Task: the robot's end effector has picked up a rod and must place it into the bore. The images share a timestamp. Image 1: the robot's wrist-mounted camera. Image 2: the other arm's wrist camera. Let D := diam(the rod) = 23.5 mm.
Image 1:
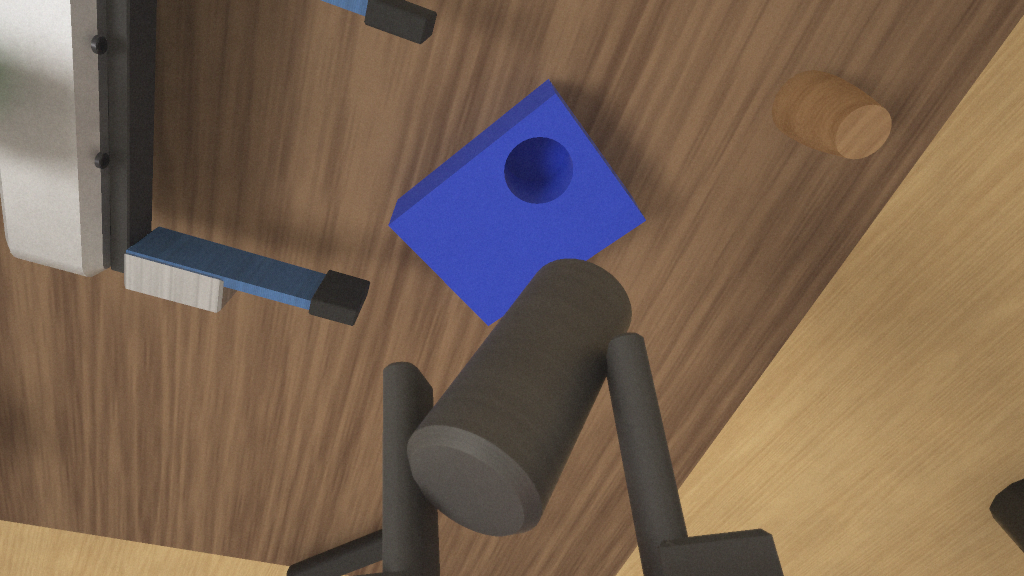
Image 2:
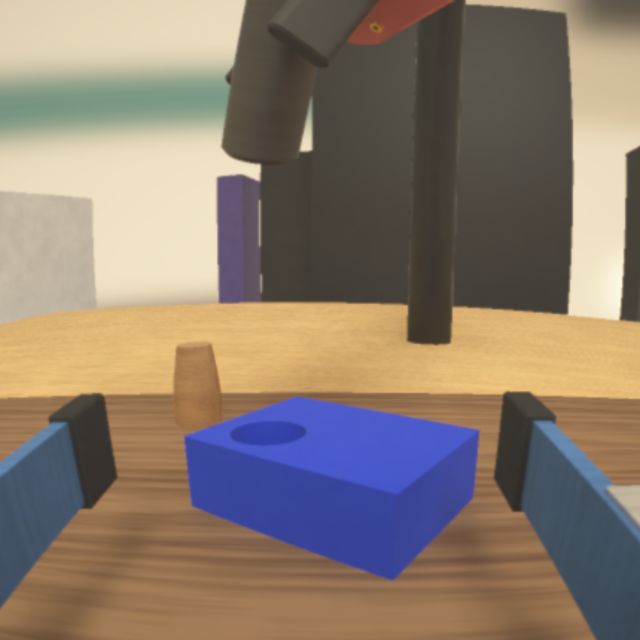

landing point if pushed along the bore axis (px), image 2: (264, 429)
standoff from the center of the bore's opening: 86 mm
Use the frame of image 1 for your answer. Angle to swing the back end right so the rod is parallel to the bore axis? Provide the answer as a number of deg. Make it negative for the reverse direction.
27
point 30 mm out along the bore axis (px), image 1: (546, 204)
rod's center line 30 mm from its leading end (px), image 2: (276, 61)
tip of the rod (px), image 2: (259, 156)
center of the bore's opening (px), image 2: (268, 432)
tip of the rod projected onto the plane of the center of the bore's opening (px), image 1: (546, 169)
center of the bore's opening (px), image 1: (538, 171)
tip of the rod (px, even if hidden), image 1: (582, 300)
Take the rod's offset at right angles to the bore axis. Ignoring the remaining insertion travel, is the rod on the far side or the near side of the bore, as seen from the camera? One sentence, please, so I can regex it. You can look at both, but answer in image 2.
It is on the far side.
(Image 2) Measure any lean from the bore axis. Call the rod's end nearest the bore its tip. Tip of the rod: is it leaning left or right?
Left.
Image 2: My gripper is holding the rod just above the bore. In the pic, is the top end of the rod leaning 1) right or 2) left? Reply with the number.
1
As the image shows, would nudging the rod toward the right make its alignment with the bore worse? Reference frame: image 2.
No
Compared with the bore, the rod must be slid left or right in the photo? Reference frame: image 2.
Right
